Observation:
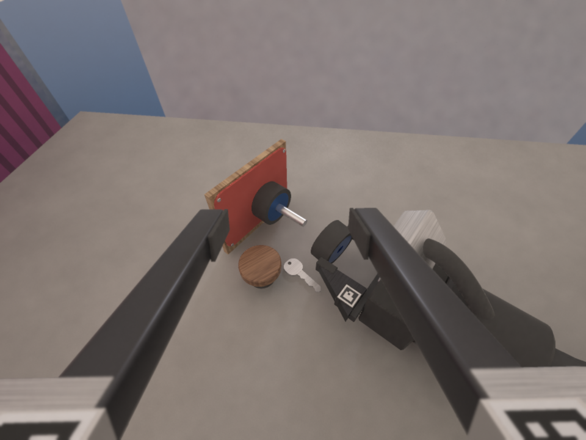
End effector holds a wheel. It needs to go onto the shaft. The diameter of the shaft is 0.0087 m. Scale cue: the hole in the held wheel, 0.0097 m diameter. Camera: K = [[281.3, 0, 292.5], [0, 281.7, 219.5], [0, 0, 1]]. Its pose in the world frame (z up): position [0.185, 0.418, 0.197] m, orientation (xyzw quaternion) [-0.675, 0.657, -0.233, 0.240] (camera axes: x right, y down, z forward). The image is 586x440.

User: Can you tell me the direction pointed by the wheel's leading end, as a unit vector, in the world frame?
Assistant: [0.68, 0.73, 0.07]
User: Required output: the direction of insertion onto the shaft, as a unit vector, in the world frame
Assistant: [0.60, 0.80, 0.00]
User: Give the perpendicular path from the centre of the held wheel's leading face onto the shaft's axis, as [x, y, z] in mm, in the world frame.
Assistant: [-0.4, 0.3, 3.0]
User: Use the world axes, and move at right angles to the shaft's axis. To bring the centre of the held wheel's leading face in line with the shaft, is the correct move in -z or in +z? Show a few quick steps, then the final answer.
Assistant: Move down in the image ≈ -1.2 mm, along [-0.67, 0.51, -0.54]
Move away from the camera ≈ -2.8 mm, along [0.43, -0.33, -0.84]
z: -1.2 × -0.54 + -2.8 × -0.84 = 3.0 mm
Answer: +z
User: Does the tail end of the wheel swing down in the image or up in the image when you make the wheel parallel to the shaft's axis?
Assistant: up
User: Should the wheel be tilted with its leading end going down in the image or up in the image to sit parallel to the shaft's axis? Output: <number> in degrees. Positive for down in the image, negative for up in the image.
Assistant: 7
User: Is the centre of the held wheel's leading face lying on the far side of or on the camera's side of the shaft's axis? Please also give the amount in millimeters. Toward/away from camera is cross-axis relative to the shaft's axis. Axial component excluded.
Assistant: Hard to tell from this view: probably between 3.0 mm to the camera's side and 10.0 mm to the far side. I'd look again from closer, or from another side.
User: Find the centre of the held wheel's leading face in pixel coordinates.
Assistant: (324, 237)
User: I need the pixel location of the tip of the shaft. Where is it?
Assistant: (304, 223)
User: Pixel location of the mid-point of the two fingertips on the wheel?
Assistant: (333, 245)
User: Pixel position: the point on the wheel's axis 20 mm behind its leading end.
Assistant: (340, 249)
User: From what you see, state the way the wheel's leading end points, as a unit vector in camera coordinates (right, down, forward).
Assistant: [-0.71, -0.59, 0.38]
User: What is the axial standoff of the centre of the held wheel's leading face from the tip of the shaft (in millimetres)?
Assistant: 25.5 mm
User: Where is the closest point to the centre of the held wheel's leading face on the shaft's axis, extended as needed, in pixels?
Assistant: (324, 235)
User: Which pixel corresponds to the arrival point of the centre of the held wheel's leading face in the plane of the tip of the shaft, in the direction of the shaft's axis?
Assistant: (305, 224)
